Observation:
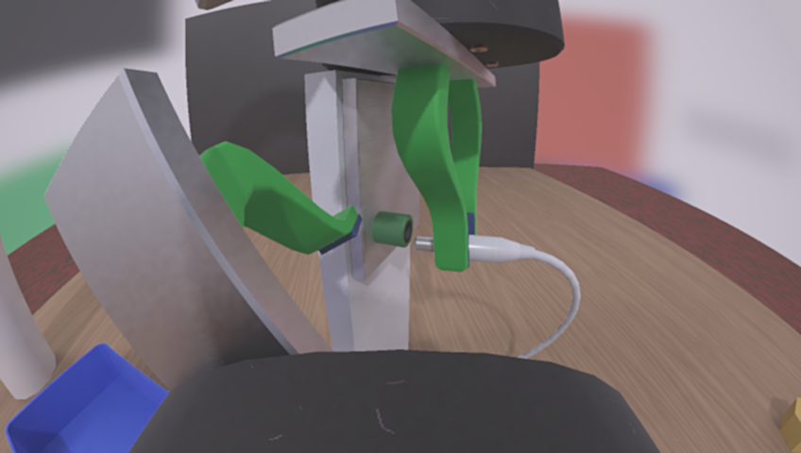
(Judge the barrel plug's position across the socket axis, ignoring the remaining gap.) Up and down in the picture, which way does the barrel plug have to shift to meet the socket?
Up
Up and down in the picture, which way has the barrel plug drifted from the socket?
Down
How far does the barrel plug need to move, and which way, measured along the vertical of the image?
4.0 mm toward the top
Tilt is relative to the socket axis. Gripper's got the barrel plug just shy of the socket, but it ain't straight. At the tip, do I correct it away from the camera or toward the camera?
Away
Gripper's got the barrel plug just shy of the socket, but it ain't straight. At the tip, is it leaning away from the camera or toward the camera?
Toward
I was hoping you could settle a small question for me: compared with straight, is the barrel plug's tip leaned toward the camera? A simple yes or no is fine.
Yes
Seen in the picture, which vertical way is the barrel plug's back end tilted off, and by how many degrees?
Up, 4°
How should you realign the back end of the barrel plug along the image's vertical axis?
Tilt it down
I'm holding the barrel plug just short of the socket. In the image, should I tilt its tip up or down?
Up
